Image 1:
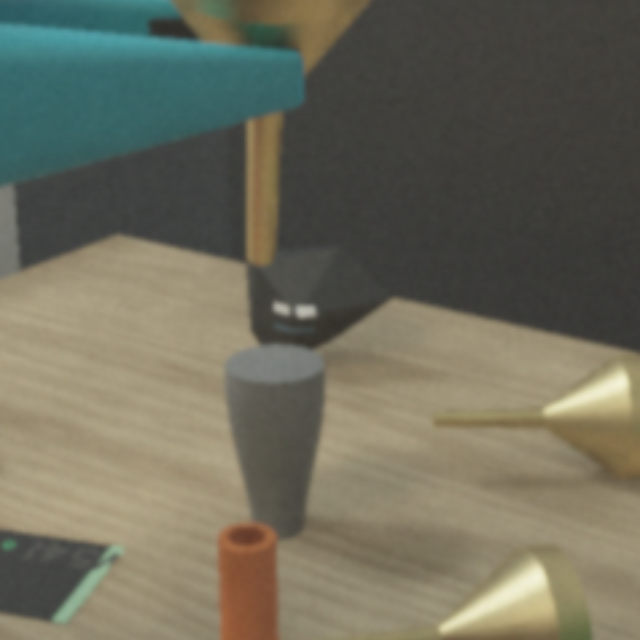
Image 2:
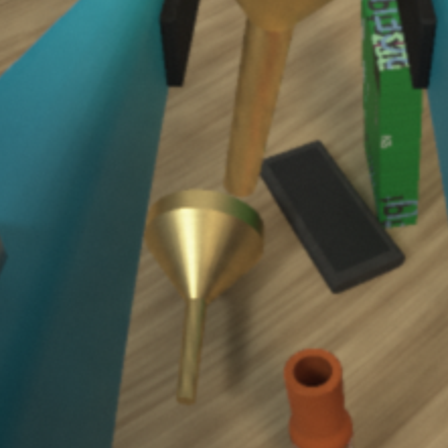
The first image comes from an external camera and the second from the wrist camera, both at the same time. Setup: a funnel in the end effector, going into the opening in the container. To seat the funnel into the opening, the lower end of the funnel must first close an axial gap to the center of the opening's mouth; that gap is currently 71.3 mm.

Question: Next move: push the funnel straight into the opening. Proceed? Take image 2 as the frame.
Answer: Not yet. Tilt the funnel's back end 13° to the left, pivoting on its tip. Shift the funnel 9.5 mm to the right and 8.9 mm toward the viewer. Then guide it straight in.
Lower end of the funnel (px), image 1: (261, 258)
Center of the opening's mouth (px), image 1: (246, 536)
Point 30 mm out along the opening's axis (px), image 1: (243, 429)
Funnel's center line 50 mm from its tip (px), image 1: (266, 76)
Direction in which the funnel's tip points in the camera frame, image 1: [0.00, 0.87, 0.50]
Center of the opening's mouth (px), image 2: (312, 371)
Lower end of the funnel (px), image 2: (239, 184)
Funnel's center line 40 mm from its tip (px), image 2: (267, 35)
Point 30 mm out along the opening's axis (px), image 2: (305, 316)
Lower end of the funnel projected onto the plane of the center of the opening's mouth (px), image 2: (271, 349)
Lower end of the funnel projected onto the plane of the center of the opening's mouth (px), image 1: (267, 513)
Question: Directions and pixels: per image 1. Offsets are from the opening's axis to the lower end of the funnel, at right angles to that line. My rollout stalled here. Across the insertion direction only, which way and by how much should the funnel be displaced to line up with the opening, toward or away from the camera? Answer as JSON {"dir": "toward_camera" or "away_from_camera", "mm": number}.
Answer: {"dir": "toward_camera", "mm": 11.8}
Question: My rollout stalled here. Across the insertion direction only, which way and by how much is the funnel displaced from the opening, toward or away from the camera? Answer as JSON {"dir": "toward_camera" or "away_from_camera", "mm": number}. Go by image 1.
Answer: {"dir": "away_from_camera", "mm": 11.8}
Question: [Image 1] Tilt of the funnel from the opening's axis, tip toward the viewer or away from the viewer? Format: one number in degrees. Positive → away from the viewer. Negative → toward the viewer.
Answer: 13
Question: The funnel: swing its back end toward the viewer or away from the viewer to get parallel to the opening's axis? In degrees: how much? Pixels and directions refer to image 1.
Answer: Away, 13°
